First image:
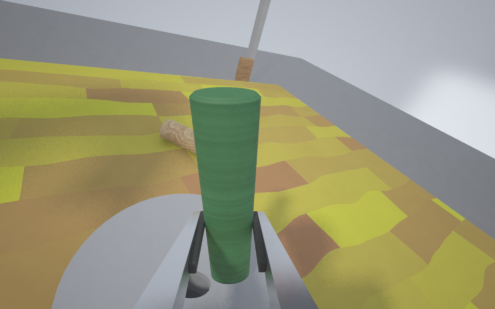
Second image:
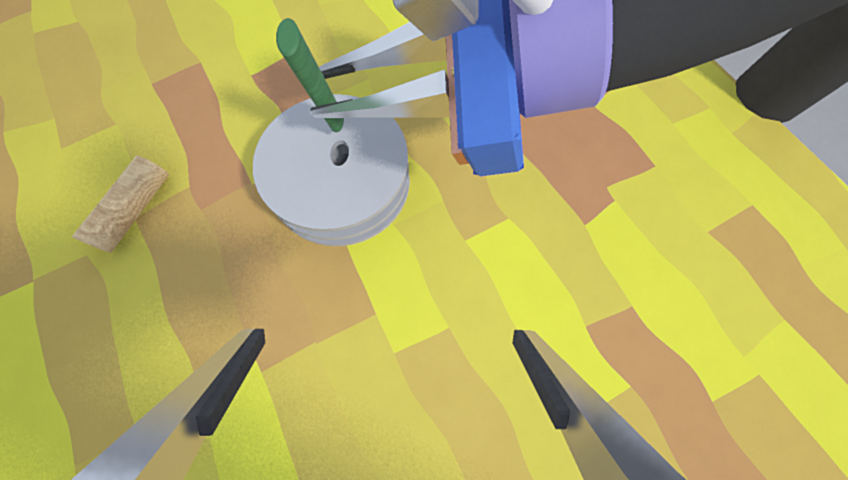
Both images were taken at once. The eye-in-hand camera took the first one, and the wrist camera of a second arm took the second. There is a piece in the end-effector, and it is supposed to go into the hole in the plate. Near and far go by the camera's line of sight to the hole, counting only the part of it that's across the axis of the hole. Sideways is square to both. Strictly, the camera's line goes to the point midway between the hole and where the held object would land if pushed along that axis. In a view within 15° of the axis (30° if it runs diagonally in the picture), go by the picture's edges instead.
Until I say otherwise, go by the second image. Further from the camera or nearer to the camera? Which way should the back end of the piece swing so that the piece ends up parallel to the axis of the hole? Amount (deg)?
further, 12°

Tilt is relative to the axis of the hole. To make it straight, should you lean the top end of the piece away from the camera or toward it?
away

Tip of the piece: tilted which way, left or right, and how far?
6° to the right

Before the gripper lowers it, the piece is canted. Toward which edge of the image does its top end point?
Left

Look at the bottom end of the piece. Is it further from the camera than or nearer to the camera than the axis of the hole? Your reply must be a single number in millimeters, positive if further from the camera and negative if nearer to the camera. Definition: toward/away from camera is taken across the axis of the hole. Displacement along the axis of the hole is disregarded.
+18.3

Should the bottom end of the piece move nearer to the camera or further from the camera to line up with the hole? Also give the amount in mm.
nearer, 18.3 mm

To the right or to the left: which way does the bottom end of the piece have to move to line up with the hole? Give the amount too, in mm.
left, 6.2 mm

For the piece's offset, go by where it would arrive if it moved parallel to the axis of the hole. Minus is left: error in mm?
6.2 mm
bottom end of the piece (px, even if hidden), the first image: (230, 273)
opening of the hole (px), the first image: (189, 283)
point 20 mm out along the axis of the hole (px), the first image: (194, 264)
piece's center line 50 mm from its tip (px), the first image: (228, 209)
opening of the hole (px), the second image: (339, 153)
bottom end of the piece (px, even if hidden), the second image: (336, 120)
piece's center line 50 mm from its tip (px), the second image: (316, 85)
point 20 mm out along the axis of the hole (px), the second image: (333, 137)
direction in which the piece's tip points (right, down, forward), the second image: [0.01, 0.11, 0.99]
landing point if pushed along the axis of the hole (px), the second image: (340, 131)
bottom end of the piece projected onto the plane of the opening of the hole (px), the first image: (225, 285)
